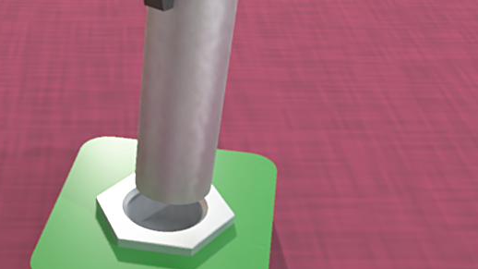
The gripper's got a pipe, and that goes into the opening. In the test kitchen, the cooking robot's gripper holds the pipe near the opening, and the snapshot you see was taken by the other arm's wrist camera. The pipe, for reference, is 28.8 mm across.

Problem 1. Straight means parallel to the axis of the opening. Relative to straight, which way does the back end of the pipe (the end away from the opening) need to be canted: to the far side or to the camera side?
Camera side
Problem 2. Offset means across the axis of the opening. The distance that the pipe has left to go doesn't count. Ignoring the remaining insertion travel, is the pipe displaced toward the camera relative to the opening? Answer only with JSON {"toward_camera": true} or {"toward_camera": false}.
{"toward_camera": true}
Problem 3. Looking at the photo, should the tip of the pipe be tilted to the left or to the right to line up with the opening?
To the right.
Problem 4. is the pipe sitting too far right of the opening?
yes
